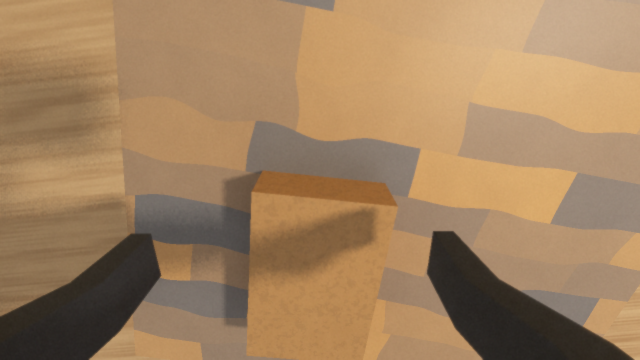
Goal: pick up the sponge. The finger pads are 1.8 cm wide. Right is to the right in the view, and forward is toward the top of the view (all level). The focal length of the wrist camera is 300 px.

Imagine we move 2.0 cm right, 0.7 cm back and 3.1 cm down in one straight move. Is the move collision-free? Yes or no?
Yes
